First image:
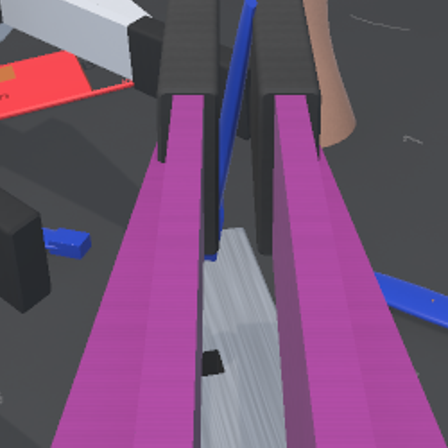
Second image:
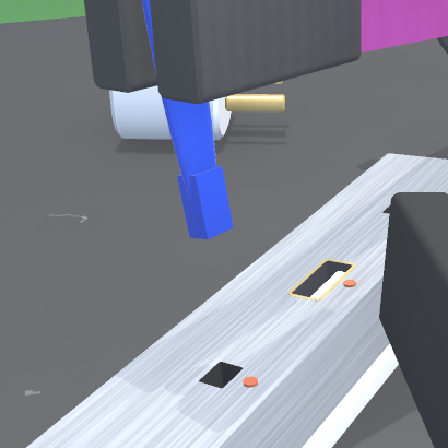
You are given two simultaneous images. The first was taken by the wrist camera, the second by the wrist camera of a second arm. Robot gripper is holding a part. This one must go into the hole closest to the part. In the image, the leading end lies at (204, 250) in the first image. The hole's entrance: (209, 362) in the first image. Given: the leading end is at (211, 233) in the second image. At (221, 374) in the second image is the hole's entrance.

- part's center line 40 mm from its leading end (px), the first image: (246, 24)
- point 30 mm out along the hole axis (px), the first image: (206, 196)
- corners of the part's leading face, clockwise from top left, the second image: (189, 238), (215, 227), (233, 228), (207, 239)
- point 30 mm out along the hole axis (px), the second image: (194, 171)
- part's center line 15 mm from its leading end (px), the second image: (189, 116)
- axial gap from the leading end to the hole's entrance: 21 mm
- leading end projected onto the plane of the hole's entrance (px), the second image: (229, 371)
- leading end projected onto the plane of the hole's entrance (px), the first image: (207, 368)
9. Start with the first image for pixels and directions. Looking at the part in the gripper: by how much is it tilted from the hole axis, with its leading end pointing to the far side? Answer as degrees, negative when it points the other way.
4
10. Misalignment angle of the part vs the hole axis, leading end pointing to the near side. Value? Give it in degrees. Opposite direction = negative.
-4
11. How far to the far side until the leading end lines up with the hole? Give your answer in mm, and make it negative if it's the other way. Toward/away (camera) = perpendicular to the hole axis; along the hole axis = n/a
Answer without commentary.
1
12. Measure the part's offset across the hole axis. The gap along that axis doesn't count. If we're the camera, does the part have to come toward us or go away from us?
away from us
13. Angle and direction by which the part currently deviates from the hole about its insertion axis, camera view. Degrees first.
9° clockwise
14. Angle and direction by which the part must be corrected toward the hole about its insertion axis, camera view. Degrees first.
9° counterclockwise
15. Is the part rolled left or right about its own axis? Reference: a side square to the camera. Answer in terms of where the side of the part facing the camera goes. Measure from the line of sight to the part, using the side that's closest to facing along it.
right
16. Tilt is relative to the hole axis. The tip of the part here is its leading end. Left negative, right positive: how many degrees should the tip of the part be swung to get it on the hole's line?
10°
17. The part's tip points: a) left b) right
a
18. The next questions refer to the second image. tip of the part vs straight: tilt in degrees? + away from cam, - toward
-10°
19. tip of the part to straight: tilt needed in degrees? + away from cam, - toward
+10°
